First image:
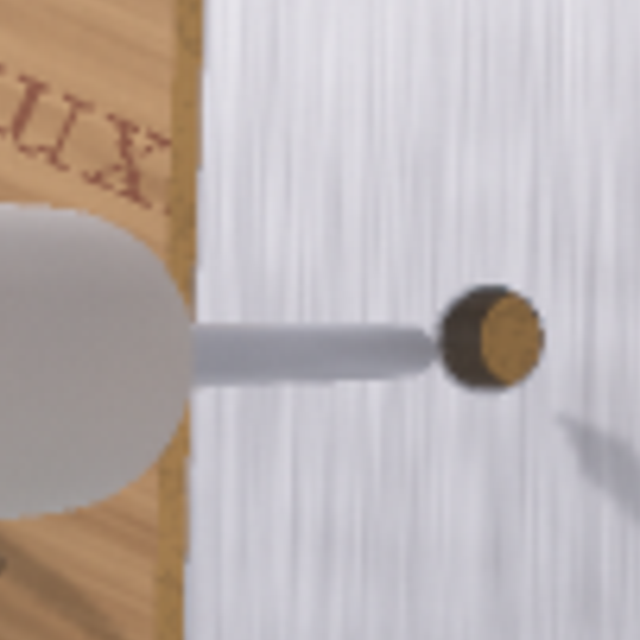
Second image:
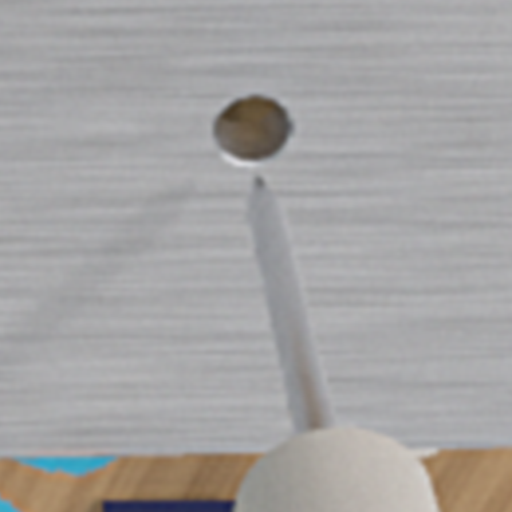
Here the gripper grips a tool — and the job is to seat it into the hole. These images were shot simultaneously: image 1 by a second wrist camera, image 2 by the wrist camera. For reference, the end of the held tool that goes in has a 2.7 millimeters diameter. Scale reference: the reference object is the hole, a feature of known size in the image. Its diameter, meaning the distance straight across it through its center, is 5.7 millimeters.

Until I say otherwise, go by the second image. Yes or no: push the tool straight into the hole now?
Yes. It's lined up and straight, so slide it straight in.
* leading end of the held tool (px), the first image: [441, 350]
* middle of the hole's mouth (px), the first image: [488, 339]
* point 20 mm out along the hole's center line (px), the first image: [316, 341]
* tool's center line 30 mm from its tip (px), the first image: [127, 358]
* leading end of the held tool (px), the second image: [256, 176]
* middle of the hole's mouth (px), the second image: [253, 131]
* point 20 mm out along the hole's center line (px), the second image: [290, 286]
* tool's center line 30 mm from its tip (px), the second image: [318, 443]
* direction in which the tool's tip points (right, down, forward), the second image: [-0.02, -0.42, 0.91]
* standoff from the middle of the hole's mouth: 6 mm
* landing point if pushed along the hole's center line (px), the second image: [246, 131]
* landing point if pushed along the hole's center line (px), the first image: [489, 349]
